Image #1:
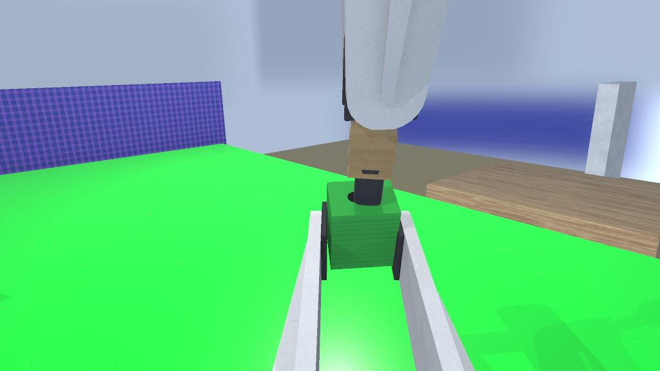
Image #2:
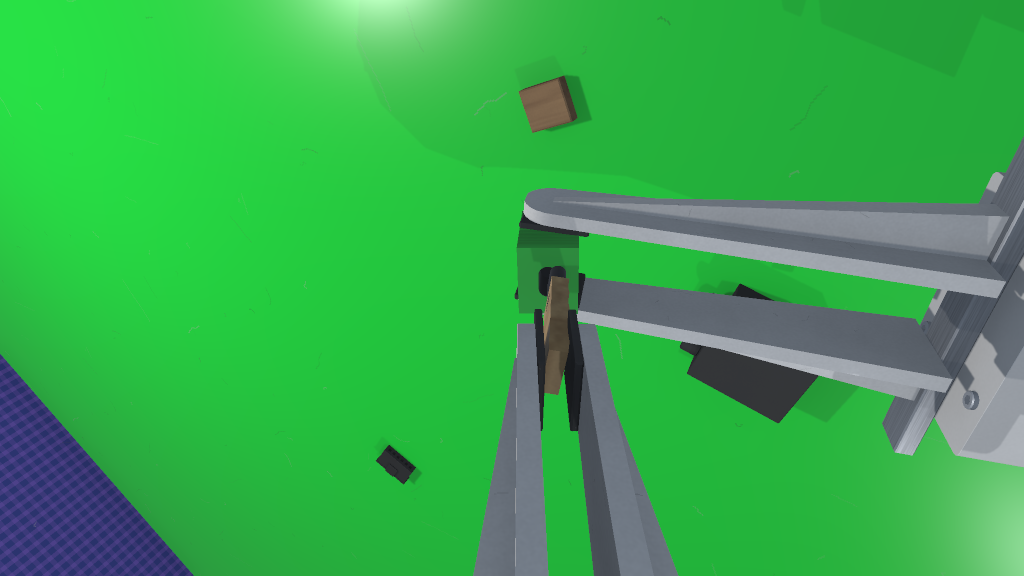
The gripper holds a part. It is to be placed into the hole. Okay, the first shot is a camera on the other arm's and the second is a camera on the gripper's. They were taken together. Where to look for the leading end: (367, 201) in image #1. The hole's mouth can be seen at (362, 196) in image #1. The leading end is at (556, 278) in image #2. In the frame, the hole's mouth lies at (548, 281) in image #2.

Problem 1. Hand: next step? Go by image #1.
Twist the part 10° counterclockwise, as seen from its tail end. Move the part 2 mm left and 2 mm away from the camera. Then guide it straight in.
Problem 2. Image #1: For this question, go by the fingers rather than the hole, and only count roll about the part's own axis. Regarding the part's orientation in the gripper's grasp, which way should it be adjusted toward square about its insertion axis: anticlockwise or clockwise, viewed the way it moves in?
Anticlockwise
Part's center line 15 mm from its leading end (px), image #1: (370, 160)
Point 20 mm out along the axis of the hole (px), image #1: (366, 141)
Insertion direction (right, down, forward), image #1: [-0.01, 0.79, 0.61]
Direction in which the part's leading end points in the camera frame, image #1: [-0.01, 0.79, 0.61]
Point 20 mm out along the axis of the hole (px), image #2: (545, 323)
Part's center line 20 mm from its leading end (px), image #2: (555, 319)
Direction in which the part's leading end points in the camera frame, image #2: [0.08, -0.51, 0.86]
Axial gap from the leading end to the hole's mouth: 0 mm
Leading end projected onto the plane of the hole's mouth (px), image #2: (556, 278)
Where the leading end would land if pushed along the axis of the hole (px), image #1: (367, 201)
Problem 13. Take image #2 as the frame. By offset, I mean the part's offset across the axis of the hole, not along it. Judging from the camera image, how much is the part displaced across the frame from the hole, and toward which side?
2 mm toward the right
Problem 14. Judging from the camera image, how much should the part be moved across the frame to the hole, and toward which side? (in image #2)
2 mm toward the left
